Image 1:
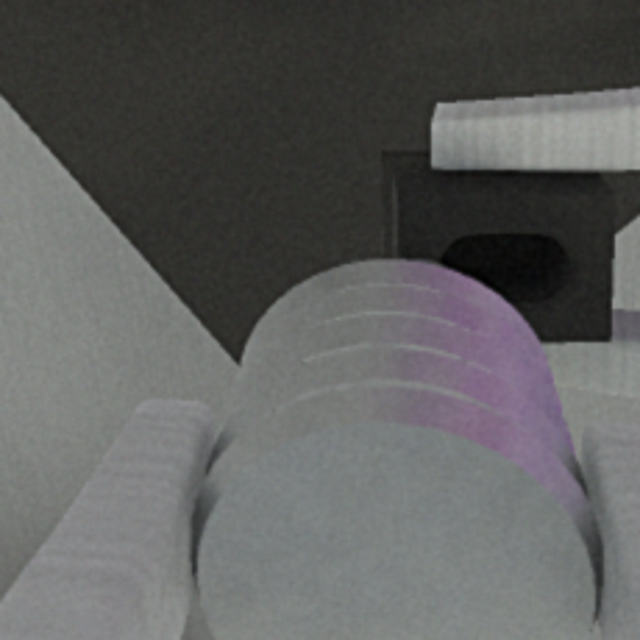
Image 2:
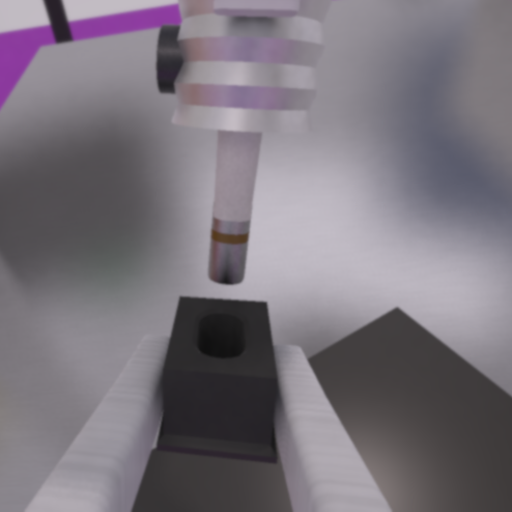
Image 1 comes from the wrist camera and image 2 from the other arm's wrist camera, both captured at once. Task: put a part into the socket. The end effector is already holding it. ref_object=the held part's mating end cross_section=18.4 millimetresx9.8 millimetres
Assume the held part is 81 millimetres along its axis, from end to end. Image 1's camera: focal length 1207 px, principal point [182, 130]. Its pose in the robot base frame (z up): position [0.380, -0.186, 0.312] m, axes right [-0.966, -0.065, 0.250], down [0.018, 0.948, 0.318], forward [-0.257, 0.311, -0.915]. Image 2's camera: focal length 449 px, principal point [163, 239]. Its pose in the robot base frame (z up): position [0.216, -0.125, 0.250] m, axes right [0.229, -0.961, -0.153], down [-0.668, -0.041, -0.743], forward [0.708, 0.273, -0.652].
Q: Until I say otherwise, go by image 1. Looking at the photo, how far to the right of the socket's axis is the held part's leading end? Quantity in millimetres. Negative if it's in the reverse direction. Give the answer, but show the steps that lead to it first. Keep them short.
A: Leading end at [394, 287], socket at [505, 271]
Gap along the axis ≈ 7.8 mm
Pushed straight in, it lands at [391, 269]
Its miss has a component of 109.2 px to the left
Scale that way ≈ 6.43 px/mm
Offset = 109.2 / 6.43 = 17.0 mm
Answer: -17.0
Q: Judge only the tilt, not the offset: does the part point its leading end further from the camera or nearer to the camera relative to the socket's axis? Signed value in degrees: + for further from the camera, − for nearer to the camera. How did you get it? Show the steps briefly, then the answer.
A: Leading end at [394, 287]
50 mm back along its center line: [392, 434]
If it were straight, that would be at [418, 453]
The difference has a component of 23.8 px nearer to the camera
At about 8.1 px/mm, that's 23.8 / 8.1 = 2.9 mm
Its tail end leans asin(2.9 / 50) = 3° that way, so its leading end points further from the camera
Answer: 3
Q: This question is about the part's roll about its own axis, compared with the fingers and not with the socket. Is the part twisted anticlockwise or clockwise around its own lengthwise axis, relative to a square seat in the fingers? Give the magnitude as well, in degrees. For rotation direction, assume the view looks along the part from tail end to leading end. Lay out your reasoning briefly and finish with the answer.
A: Across its leading end, its midline runs from [337, 285] to [451, 289]
Square in the fingers, that would run from [337, 285] to [451, 289]
So it's rolled about 0°
Answer: 0°
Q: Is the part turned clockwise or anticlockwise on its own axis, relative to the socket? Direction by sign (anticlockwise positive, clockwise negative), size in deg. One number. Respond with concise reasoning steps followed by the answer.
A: Across its leading end, its midline runs from [337, 285] to [451, 289]
Matched to the socket, that would run from [337, 286] to [451, 288]
So it's rolled about 1° clockwise
Answer: -1
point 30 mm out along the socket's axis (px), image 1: [537, 352]
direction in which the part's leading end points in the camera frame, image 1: [0.17, -0.21, 0.96]
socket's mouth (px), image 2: [221, 331]
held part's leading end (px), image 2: [226, 272]
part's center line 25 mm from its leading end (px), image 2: [234, 183]
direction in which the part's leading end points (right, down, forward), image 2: [-0.05, 0.95, 0.32]
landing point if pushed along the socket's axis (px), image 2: [224, 296]
